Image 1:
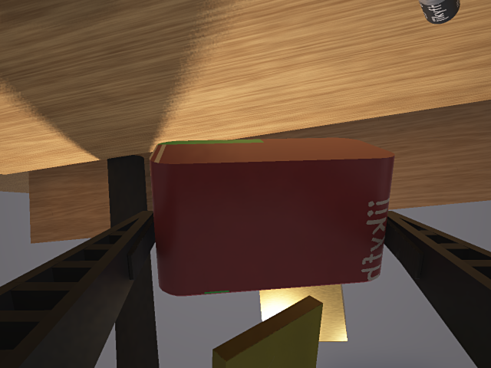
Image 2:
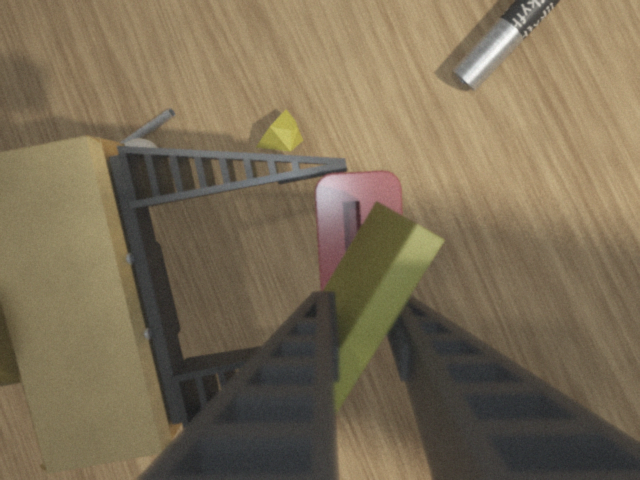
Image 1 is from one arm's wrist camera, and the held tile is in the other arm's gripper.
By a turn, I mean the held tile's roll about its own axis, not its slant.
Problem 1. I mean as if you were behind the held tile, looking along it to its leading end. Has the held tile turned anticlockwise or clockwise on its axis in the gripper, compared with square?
Clockwise
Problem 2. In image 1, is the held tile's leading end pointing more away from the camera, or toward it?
Toward
